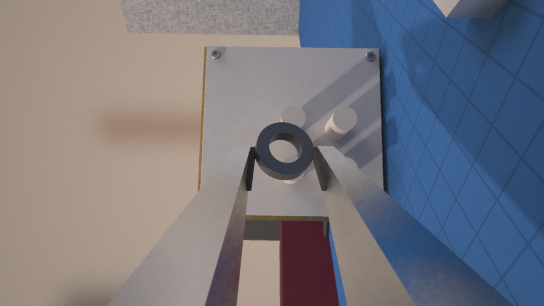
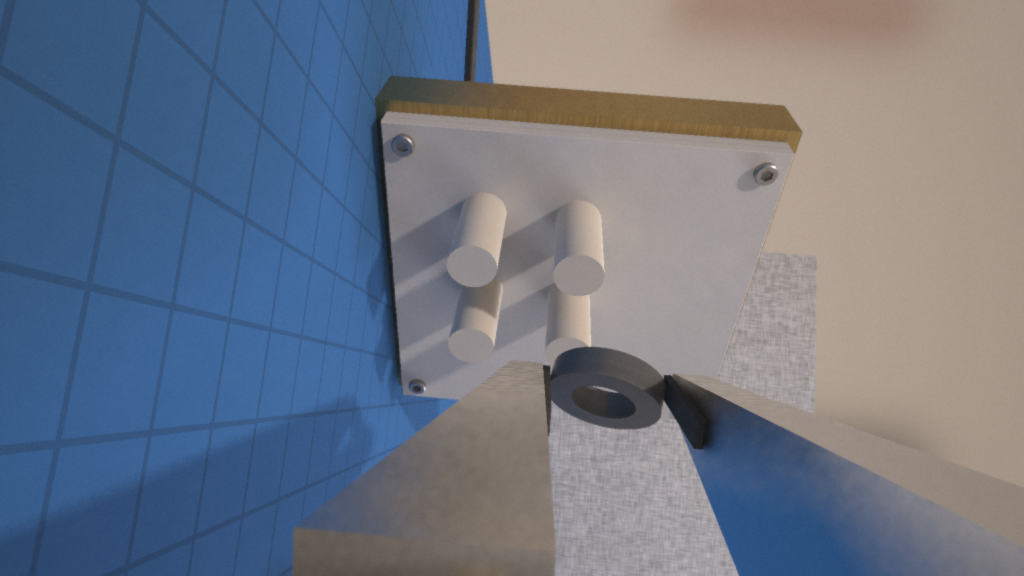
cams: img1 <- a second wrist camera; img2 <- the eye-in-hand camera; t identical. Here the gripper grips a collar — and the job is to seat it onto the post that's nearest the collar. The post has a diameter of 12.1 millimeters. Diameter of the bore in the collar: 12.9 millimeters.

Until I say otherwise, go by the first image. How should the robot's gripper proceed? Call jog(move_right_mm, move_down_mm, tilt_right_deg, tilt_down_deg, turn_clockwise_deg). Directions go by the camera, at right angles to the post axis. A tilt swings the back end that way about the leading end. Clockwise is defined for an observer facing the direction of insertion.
jog(6.2, 2.8, -11, 18, 0)
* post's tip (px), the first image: (293, 168)
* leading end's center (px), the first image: (282, 154)
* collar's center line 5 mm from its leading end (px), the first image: (285, 148)
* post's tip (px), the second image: (578, 276)
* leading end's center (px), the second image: (608, 376)
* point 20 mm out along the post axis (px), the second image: (579, 331)
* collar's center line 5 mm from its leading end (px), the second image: (603, 398)
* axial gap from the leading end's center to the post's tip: 30 mm
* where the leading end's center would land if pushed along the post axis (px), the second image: (603, 287)
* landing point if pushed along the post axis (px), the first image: (280, 162)
